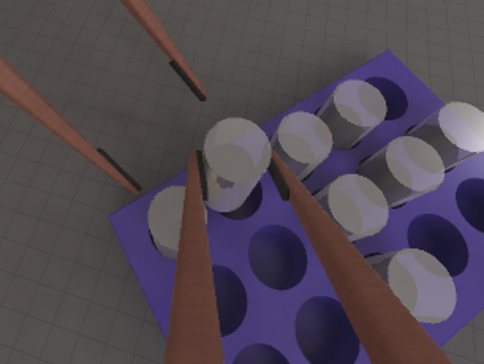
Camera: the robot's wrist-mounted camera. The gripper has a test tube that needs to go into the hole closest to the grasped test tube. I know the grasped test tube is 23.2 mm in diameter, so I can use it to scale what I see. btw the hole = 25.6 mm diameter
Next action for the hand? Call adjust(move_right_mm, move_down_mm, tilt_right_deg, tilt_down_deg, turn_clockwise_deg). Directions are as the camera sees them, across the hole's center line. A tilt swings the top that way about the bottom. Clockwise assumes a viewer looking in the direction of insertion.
adjust(6.6, 0.9, 0, 0, 0)
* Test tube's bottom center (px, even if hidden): [222, 185]
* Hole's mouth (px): [235, 191]
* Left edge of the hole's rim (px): [208, 191]
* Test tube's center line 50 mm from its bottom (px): [236, 151]
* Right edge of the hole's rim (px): [262, 190]
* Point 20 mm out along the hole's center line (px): [241, 180]
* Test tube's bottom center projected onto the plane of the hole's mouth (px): [221, 188]
